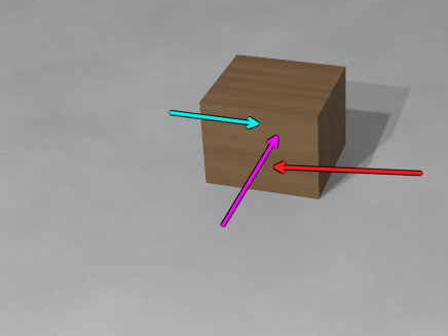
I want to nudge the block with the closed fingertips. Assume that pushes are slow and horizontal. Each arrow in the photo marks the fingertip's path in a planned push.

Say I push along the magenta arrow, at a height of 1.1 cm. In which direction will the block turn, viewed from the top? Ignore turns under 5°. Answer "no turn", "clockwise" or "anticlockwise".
no turn
